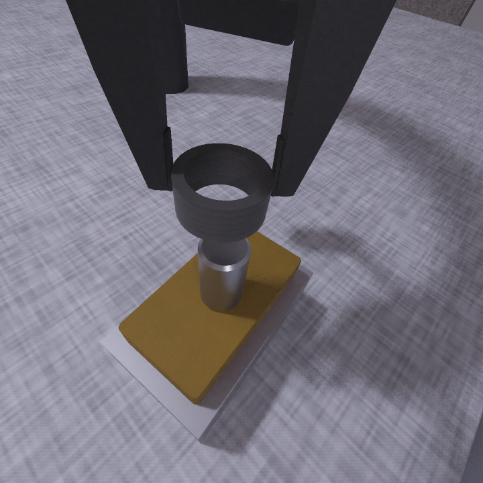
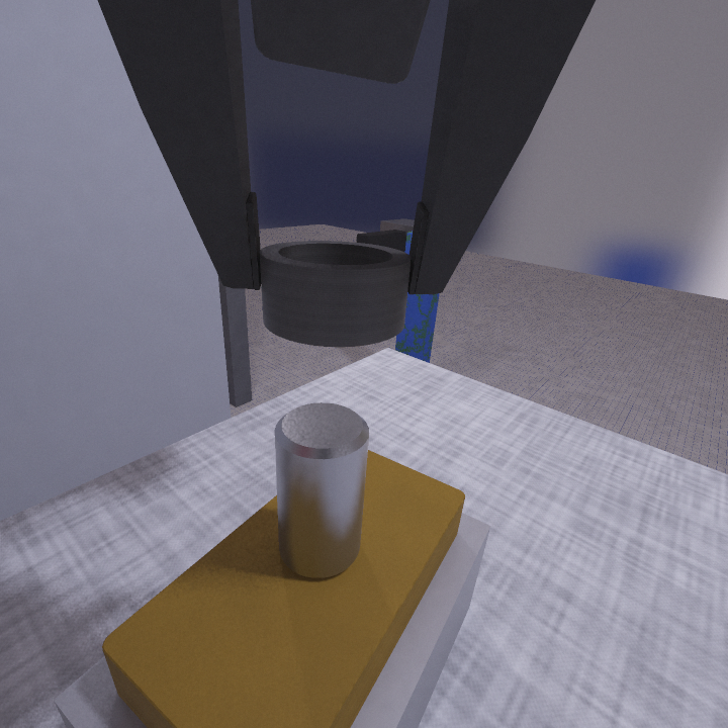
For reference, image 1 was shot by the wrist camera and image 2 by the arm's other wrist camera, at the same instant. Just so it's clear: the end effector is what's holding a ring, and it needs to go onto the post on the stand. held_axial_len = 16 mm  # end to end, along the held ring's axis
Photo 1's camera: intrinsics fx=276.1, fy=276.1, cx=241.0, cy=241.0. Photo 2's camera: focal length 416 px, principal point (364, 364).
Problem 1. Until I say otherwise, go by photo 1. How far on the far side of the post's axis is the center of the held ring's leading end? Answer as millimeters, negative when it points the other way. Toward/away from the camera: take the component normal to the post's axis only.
-2.9
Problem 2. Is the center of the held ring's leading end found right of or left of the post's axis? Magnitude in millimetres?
left, 2.4 mm
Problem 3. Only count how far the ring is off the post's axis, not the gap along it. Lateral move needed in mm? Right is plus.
2.4 mm
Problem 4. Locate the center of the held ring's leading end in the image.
(221, 207)
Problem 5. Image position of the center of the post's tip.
(224, 246)
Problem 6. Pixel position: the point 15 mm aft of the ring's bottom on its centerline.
(223, 175)
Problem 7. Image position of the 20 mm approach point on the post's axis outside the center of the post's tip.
(227, 216)
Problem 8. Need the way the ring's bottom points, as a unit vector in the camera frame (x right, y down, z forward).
[-0.10, 0.61, 0.79]
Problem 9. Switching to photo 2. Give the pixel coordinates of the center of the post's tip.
(322, 423)
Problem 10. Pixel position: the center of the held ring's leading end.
(334, 320)
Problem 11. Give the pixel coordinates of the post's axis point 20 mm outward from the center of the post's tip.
(324, 354)
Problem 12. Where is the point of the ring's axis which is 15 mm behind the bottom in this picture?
(336, 257)
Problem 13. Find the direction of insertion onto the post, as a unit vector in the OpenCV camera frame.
[-0.06, 0.90, 0.43]
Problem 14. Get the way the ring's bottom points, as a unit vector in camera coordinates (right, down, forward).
[-0.05, 0.90, 0.42]
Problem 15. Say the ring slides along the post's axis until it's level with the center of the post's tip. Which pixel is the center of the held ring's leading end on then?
(331, 417)
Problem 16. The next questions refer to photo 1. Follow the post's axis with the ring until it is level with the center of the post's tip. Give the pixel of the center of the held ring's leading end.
(219, 251)
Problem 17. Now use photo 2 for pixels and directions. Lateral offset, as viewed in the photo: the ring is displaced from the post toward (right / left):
Right
